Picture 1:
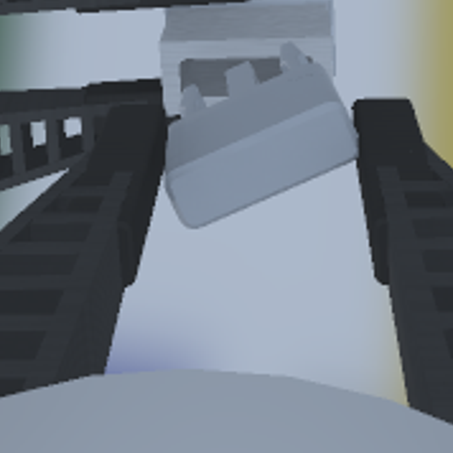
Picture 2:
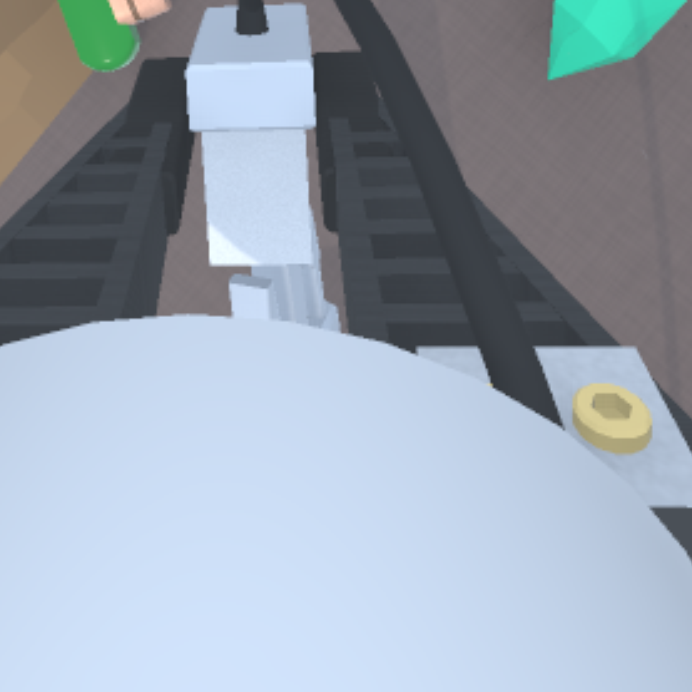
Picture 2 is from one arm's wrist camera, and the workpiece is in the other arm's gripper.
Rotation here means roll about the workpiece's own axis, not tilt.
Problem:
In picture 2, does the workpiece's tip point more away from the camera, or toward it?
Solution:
toward

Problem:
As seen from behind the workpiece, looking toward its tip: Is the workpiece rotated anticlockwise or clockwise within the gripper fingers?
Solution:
anticlockwise

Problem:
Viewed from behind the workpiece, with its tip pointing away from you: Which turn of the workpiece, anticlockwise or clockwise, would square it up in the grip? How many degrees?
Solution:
clockwise, 21.1°

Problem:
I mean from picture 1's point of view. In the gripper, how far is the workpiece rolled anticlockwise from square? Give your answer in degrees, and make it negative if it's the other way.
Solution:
21.1

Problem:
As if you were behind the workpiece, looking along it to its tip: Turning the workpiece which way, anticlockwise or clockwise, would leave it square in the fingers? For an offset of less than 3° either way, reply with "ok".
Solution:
clockwise
